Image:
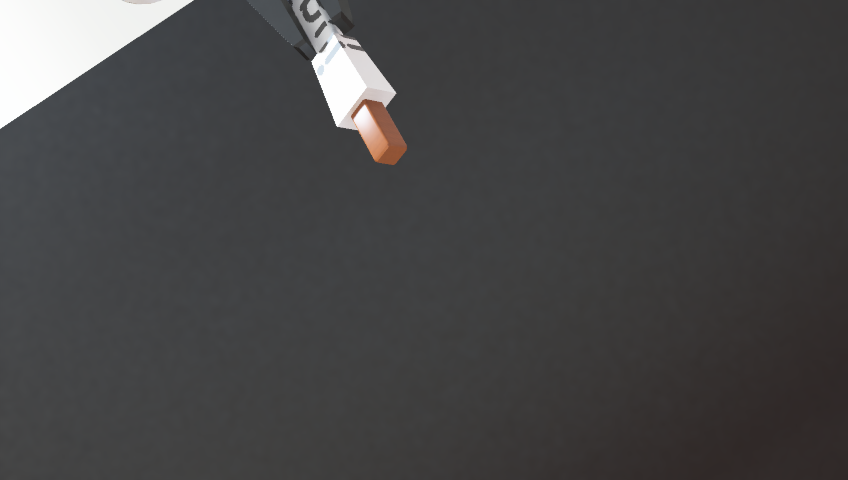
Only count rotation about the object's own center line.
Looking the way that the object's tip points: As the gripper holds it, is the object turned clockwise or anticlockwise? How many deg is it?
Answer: Clockwise, 27°

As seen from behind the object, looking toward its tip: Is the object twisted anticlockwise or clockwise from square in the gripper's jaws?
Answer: Clockwise

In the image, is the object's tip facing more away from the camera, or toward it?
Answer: Toward

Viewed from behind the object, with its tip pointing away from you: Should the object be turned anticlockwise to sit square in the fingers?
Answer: Yes

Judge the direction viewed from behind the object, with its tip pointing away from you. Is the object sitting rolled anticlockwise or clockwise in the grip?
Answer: Clockwise
